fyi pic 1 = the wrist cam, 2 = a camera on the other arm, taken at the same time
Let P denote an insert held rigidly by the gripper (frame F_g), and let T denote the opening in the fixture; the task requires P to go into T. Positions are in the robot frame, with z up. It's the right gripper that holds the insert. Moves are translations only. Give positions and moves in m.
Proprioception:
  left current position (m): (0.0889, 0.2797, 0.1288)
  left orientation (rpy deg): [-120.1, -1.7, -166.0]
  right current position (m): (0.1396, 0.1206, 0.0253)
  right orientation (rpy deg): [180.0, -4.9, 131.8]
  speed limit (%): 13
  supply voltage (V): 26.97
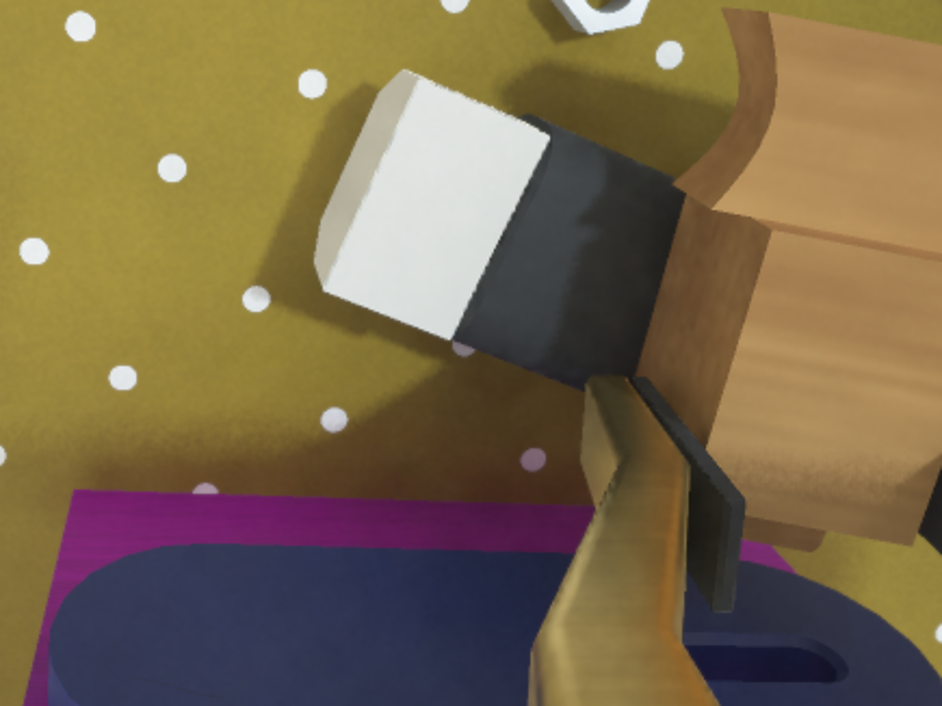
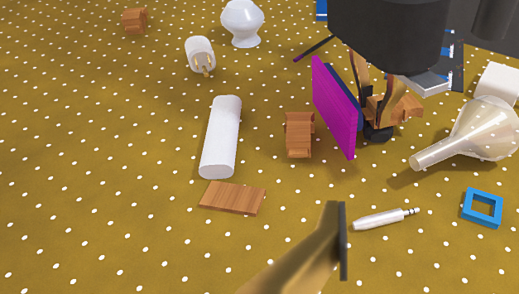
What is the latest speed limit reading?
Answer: 13%
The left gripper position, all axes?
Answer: (0.0889, 0.2797, 0.1288)
